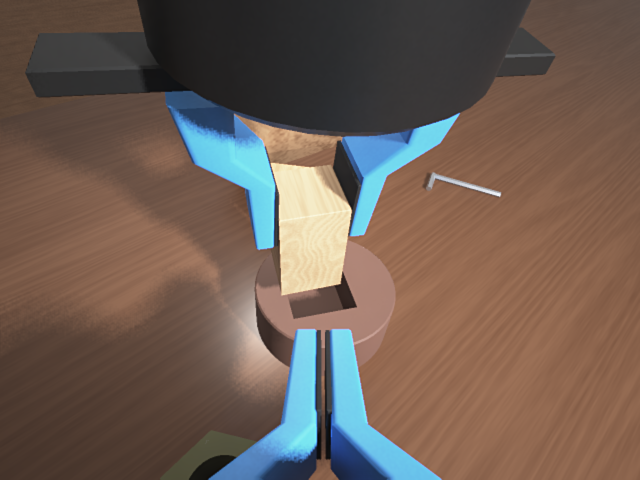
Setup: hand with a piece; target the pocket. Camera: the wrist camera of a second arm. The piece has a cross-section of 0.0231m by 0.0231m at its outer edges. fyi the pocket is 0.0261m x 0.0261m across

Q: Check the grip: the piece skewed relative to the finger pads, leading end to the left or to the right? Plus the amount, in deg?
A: Right, 2.4°
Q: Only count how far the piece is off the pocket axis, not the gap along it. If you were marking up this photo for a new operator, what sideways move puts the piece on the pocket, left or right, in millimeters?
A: Right, 6.1 mm
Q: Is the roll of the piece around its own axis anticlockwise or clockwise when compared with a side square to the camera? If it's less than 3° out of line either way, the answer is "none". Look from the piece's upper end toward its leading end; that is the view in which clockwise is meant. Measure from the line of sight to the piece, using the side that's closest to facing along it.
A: Anticlockwise
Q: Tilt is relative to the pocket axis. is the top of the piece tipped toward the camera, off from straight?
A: yes
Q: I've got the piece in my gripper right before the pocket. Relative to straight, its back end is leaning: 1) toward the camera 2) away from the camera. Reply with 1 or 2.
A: 1
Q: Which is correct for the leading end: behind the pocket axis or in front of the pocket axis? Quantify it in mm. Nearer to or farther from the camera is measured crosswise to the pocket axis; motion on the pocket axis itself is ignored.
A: Behind, 2.1 mm
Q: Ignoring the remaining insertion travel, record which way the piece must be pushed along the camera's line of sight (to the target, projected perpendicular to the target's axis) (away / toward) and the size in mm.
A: Toward, 2.1 mm
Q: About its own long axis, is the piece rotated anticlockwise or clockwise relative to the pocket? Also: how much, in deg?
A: 0.0°
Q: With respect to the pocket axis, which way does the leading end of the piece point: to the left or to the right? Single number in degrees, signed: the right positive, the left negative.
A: 1.2
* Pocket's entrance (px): (317, 287)
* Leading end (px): (304, 266)
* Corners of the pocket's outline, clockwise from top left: (280, 268), (338, 259), (357, 307), (293, 319)
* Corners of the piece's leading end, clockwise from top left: (270, 249), (324, 240), (340, 284), (281, 295)
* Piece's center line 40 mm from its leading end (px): (307, 192)
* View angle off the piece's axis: 37.3°
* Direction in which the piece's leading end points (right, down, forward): [-0.05, 0.66, 0.75]
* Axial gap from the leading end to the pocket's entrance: 9.8 mm
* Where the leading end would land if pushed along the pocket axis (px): (303, 281)
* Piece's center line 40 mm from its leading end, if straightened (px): (310, 187)
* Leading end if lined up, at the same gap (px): (319, 271)
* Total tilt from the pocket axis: 4.0°
